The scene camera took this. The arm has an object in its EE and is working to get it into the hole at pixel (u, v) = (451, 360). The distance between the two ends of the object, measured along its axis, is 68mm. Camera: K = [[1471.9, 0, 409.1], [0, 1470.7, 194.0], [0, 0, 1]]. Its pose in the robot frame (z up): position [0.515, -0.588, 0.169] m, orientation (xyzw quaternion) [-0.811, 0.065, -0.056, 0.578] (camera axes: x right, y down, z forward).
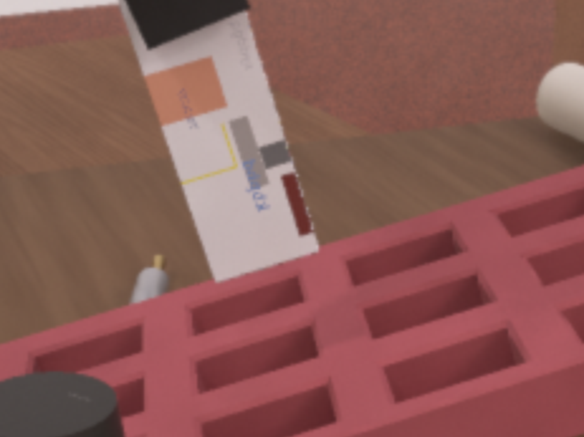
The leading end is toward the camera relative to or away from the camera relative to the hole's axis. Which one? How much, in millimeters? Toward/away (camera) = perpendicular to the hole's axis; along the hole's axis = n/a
22.8 mm away

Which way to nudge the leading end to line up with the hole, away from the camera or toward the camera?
toward

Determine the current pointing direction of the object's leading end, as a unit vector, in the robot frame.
[0.27, 0.03, -0.96]

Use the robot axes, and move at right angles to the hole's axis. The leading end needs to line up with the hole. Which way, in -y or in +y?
-y

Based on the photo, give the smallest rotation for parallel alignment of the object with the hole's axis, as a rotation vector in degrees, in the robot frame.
[-2, 0, -1]

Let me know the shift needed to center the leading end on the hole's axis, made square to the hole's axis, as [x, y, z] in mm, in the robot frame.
[28.2, -23.4, 7.8]

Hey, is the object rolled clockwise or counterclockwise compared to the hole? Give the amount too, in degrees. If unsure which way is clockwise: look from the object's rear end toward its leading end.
1° clockwise

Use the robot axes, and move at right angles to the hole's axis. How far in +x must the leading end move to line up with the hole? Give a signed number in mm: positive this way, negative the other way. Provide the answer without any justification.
28.2

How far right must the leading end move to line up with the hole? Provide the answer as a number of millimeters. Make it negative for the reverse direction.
29.7

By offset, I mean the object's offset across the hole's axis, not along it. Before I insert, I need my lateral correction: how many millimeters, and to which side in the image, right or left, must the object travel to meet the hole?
29.7 mm, right

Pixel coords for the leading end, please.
[266, 256]

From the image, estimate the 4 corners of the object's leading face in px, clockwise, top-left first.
[216, 260], [310, 231], [316, 252], [219, 282]

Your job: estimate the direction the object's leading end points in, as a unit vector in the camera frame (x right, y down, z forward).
[0.25, 0.89, 0.39]

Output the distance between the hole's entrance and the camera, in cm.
29.2 cm

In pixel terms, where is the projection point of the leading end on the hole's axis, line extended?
[422, 255]

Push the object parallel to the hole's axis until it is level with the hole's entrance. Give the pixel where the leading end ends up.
[297, 354]

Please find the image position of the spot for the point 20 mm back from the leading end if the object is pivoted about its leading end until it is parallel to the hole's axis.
[237, 167]
